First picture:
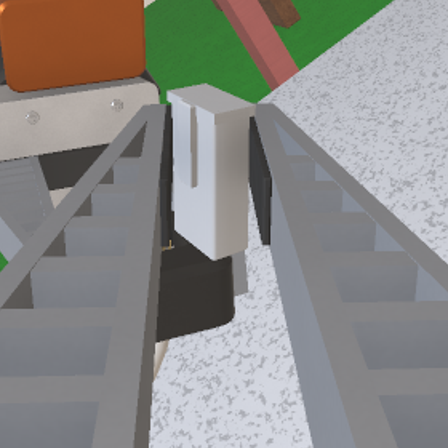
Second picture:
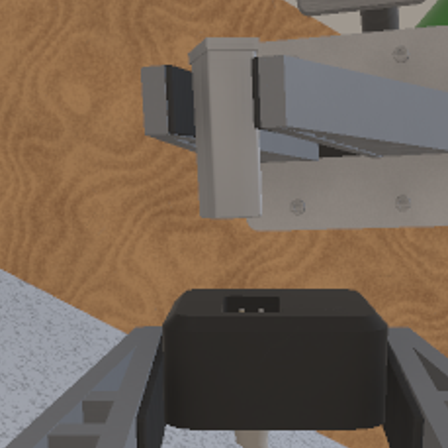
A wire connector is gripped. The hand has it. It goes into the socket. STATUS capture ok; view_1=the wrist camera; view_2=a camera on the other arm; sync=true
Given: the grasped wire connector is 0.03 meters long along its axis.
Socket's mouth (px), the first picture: [161, 233]
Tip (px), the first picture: [210, 239]
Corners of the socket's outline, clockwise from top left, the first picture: [135, 223], [170, 216], [188, 244], [150, 252]
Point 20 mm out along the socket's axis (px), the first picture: [154, 156]
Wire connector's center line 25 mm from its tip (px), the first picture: [209, 121]
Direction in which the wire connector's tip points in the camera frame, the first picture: [0.00, 0.95, 0.30]
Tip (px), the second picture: [230, 217]
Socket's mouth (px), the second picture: [251, 303]
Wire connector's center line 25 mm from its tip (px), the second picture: [223, 74]
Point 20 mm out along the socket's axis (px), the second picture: [251, 170]
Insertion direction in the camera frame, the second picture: [0.00, 0.98, 0.20]
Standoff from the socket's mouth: 11 mm
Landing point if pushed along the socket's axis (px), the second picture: [230, 280]
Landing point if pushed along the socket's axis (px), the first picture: [213, 289]
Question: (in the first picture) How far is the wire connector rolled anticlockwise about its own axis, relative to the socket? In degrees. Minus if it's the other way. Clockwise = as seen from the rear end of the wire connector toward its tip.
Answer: +14.6
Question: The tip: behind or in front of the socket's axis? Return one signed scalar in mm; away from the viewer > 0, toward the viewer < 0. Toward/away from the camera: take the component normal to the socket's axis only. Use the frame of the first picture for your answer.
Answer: -25
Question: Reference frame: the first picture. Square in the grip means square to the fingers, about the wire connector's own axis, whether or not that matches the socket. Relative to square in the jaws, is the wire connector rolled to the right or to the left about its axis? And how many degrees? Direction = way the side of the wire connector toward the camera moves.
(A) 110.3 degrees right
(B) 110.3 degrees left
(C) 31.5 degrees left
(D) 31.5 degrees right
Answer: D
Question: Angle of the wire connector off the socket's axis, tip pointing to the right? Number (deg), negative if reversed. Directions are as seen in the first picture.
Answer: -2.9
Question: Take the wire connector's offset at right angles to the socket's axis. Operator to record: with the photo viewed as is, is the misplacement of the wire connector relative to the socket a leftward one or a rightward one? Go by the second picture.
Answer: Leftward
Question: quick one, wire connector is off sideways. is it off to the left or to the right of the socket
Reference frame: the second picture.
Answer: to the left
